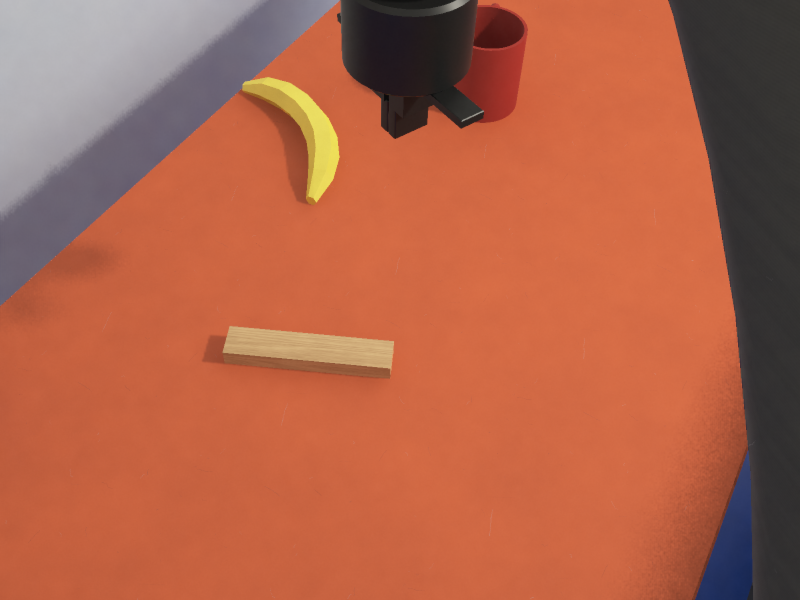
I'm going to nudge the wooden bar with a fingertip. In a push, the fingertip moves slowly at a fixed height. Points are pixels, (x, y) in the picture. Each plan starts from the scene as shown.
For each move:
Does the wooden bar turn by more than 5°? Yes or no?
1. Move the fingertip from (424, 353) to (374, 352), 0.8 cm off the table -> No
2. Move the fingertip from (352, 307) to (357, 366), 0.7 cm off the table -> Yes
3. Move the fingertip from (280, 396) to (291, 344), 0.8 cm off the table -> Yes
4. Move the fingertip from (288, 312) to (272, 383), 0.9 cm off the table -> Yes
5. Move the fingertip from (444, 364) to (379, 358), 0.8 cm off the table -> No
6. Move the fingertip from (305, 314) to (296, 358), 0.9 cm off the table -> Yes
